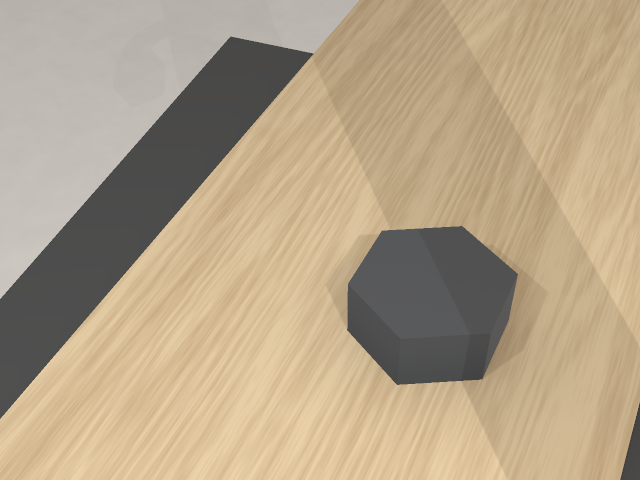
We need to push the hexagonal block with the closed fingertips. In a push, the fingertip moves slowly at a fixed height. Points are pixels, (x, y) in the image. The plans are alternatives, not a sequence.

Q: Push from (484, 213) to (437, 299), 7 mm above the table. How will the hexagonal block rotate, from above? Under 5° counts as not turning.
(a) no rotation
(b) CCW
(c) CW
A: a

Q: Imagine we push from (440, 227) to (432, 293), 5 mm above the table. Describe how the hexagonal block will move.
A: It slides along with almost no turn.
